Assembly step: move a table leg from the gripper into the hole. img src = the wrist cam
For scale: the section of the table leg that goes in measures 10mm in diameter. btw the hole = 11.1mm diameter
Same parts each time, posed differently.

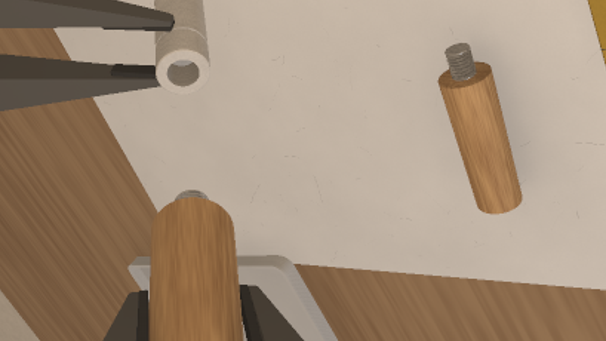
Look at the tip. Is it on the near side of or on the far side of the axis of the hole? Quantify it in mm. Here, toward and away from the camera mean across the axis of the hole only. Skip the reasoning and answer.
7.3 mm to the near side

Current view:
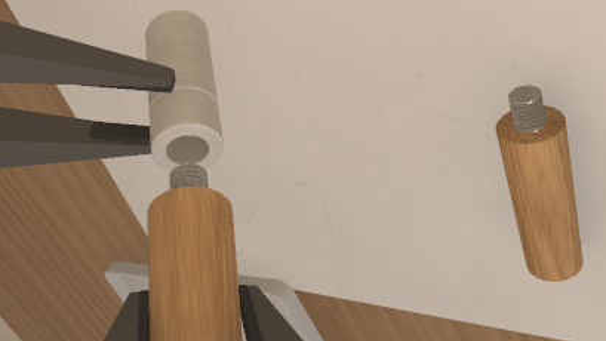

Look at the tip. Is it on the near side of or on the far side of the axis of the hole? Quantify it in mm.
4.1 mm to the far side

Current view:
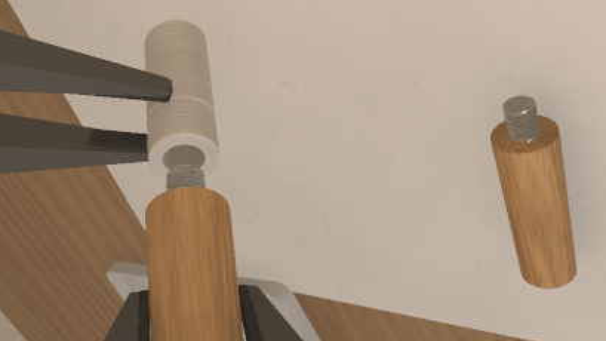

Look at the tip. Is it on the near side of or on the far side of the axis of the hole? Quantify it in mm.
0.0 mm

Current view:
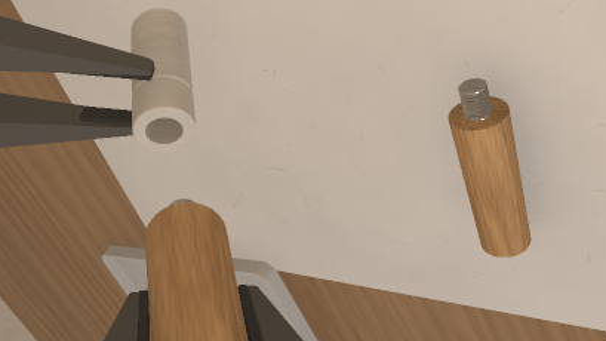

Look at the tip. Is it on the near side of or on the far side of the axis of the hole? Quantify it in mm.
1.0 mm to the far side

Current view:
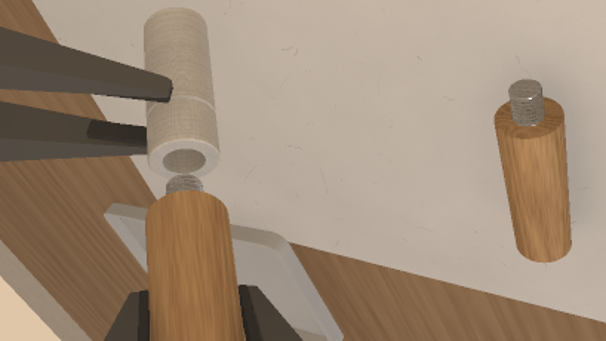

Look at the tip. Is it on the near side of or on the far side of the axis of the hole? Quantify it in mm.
5.6 mm to the far side
